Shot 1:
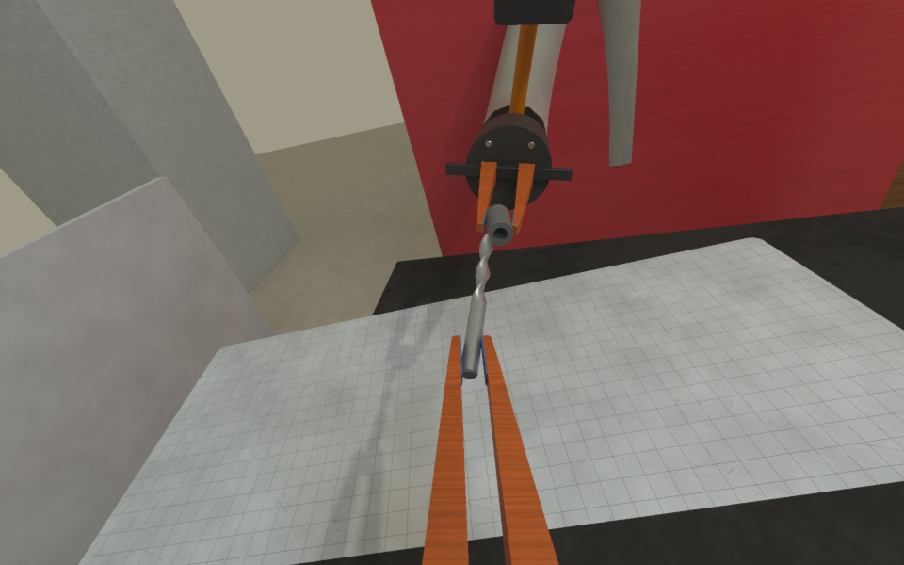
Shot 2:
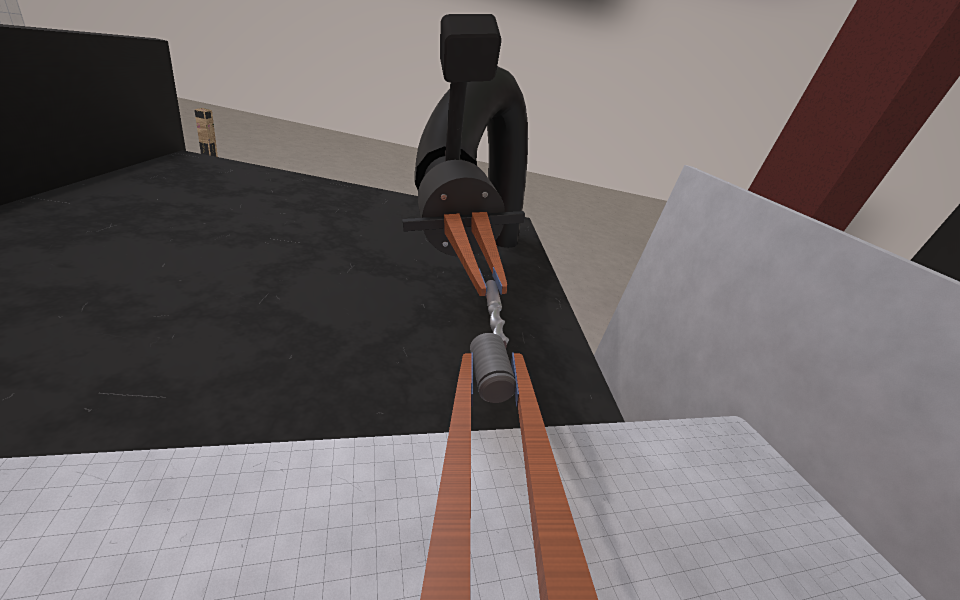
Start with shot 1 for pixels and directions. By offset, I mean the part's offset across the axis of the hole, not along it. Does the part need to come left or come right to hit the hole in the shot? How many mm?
Right, 7 mm
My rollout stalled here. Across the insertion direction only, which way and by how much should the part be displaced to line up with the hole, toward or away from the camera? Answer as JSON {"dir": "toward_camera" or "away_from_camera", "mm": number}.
{"dir": "toward_camera", "mm": 2}
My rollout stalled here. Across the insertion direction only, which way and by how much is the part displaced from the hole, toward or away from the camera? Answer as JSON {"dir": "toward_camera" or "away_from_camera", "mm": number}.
{"dir": "away_from_camera", "mm": 2}
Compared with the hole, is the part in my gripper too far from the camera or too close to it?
It's too far from the camera.
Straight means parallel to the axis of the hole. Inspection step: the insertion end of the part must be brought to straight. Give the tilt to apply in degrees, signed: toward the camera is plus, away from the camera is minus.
-12.0°
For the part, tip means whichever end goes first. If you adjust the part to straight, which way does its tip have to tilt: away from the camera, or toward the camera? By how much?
Away from the camera, 12.0 degrees
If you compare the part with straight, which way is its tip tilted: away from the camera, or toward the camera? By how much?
Toward the camera, 12.0 degrees
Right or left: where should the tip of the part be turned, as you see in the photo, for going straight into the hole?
left
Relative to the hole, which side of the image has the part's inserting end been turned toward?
Right
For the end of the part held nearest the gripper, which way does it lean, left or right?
left
